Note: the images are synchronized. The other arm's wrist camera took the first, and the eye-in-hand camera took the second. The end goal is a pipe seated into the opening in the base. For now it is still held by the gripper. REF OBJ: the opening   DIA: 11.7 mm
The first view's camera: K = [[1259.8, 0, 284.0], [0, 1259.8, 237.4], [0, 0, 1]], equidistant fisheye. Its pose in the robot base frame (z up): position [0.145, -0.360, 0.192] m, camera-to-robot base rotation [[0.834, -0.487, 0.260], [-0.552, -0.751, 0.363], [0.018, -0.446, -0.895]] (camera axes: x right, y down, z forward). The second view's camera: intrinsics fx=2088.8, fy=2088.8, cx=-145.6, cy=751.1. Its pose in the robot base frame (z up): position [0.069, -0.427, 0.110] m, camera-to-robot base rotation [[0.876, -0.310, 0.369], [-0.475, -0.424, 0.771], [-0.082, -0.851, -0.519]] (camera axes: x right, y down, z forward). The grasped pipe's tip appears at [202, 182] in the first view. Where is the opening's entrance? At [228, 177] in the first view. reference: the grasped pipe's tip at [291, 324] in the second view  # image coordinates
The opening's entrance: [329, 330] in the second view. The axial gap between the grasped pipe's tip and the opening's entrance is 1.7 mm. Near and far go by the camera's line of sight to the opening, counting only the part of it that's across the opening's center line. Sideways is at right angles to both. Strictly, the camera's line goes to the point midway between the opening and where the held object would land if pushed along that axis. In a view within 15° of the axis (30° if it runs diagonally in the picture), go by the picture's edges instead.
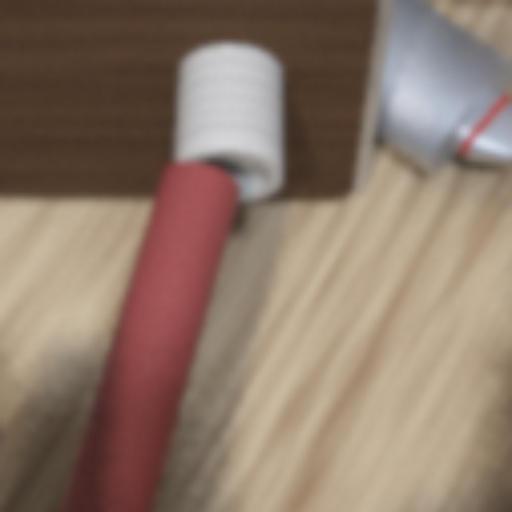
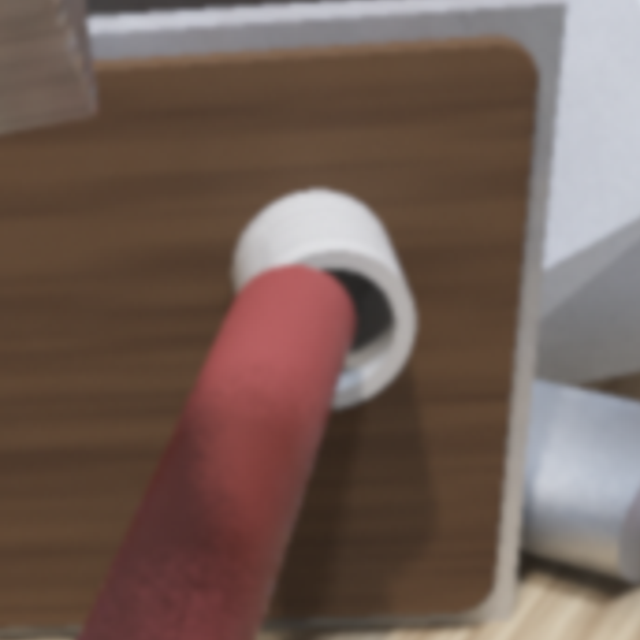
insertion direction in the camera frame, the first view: [0.00, -0.89, 0.45]
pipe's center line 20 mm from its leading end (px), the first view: [163, 315]
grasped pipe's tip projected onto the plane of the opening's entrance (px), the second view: [290, 317]
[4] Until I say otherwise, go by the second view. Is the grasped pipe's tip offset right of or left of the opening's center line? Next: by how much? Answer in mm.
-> 3.0 mm left
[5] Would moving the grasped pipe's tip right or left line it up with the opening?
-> right
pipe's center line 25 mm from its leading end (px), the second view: [248, 436]
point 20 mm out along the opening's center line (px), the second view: [354, 417]
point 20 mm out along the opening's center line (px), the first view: [225, 311]
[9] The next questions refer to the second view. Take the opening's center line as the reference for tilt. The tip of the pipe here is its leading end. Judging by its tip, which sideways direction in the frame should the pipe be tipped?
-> Left
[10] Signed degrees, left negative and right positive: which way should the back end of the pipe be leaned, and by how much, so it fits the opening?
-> +12°
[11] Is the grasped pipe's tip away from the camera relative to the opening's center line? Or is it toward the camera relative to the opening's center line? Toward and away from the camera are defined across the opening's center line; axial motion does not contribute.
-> toward
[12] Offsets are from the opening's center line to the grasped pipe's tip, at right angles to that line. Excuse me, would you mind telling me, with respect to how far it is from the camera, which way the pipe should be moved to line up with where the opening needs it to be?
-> Farther from the camera
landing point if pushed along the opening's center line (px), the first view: [202, 171]
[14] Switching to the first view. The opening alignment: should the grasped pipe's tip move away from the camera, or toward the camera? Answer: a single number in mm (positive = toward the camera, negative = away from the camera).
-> -1.2
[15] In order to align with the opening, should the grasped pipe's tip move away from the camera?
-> yes
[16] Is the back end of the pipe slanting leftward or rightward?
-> It slants leftward.
